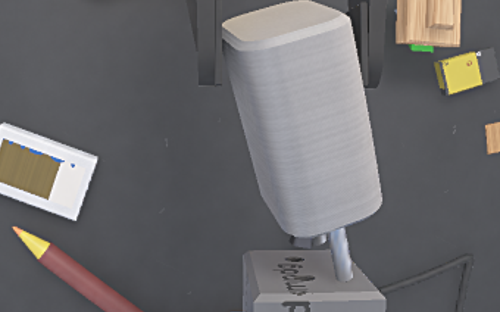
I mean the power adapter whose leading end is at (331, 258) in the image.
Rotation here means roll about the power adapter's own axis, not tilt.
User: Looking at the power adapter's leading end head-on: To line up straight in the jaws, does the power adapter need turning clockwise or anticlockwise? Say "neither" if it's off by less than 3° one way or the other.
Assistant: Anticlockwise
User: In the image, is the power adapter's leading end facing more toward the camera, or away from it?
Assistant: Away
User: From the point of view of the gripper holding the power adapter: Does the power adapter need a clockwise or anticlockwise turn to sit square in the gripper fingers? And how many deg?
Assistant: 11° clockwise
